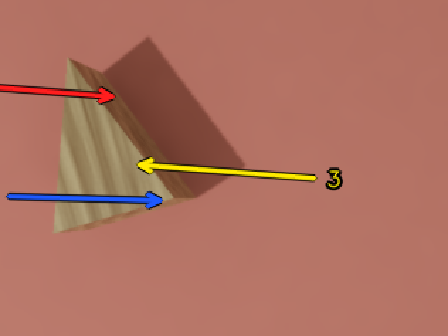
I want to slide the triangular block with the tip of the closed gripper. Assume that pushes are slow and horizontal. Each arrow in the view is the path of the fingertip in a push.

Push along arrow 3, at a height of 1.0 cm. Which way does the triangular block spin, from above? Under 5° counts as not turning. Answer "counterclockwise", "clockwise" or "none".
clockwise
